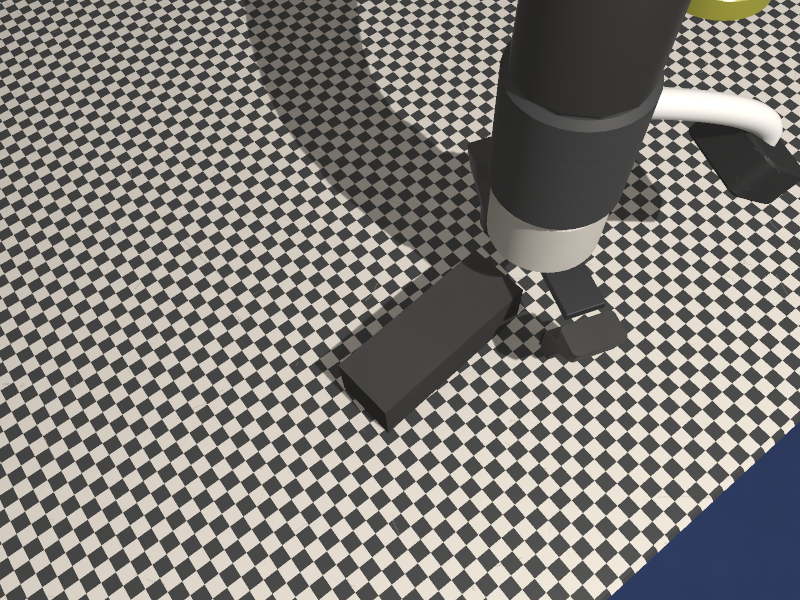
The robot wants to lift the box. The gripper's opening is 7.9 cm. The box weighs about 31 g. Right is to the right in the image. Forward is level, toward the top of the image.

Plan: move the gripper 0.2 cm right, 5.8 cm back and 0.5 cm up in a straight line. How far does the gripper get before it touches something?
About 3.7 cm
